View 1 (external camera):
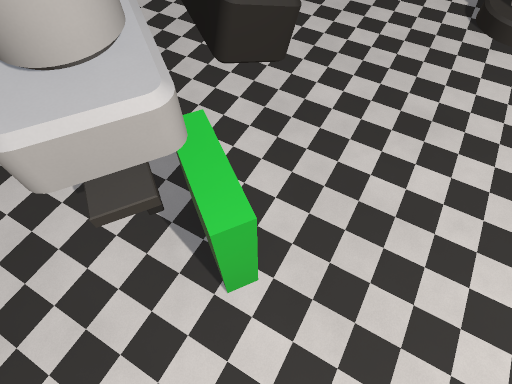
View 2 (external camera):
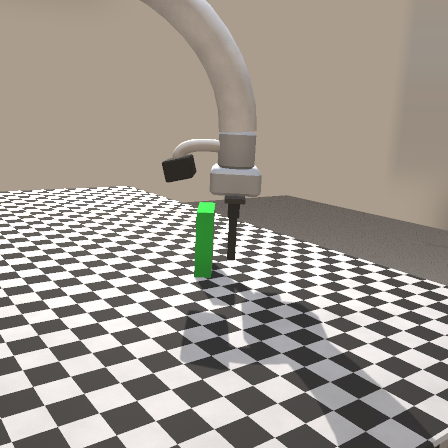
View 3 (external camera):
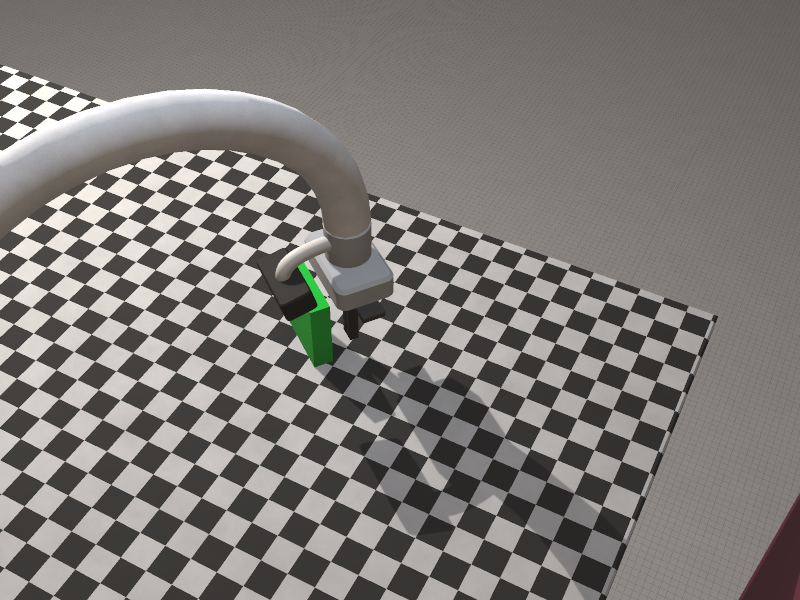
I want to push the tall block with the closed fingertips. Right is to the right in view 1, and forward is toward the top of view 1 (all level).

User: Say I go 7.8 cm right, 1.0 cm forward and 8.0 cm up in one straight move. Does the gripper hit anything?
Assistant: Yes.
